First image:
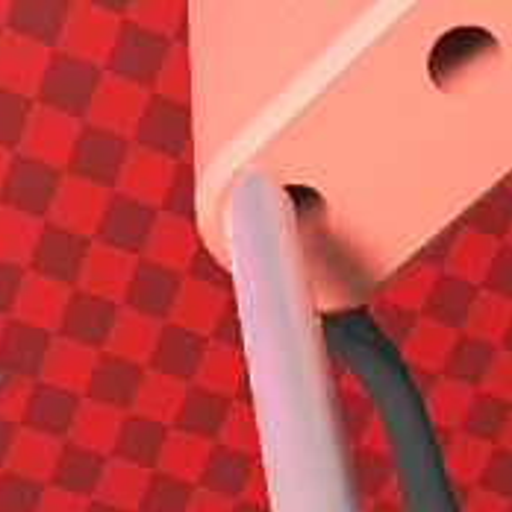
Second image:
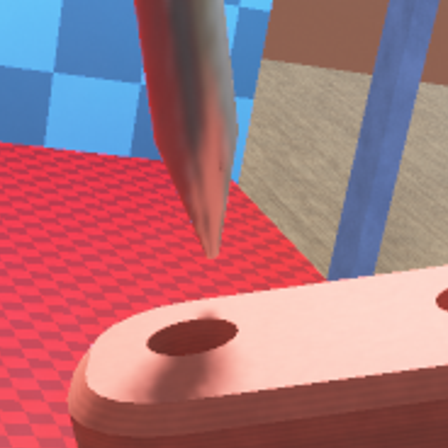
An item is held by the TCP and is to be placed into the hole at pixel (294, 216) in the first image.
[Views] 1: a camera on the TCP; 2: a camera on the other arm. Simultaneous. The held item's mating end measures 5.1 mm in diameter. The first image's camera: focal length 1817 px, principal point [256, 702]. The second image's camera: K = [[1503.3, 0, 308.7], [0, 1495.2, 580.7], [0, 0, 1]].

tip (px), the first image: [250, 165]
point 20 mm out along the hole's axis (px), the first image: [310, 357]
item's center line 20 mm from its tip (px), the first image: [276, 303]
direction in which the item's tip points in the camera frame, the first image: [-0.09, -0.68, 0.73]
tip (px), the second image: [212, 256]
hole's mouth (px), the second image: [192, 336]
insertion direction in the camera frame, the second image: [0.13, 0.84, 0.52]
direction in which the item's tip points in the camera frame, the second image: [0.09, 0.84, 0.54]
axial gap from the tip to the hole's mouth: 2.6 mm
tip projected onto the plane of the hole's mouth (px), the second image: [218, 294]
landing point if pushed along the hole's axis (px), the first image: [248, 149]
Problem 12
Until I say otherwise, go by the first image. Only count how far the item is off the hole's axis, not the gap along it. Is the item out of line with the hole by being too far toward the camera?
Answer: Yes
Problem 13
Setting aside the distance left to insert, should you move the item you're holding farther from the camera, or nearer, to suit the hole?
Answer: Farther
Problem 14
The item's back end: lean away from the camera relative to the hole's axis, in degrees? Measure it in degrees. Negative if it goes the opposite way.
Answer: -0.5
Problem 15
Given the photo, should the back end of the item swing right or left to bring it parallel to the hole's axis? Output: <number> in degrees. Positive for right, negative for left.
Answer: -2.9
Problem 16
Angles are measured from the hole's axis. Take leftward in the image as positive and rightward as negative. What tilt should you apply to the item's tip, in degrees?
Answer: -2.9°
